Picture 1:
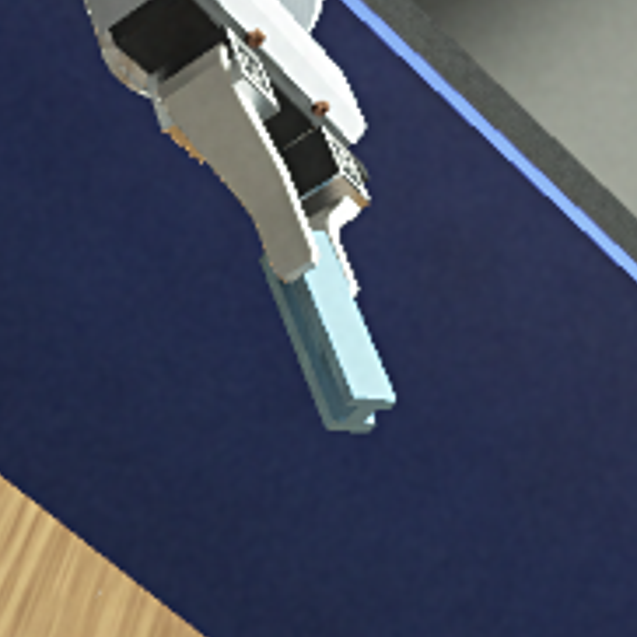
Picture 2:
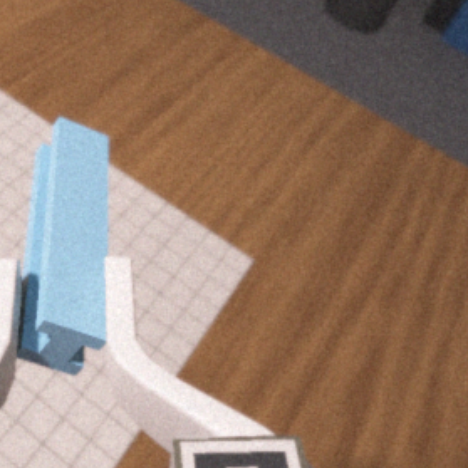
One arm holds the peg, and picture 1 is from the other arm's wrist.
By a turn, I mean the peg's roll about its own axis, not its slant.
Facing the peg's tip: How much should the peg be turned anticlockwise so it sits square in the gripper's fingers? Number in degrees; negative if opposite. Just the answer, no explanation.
-29

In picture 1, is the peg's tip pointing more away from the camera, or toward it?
toward
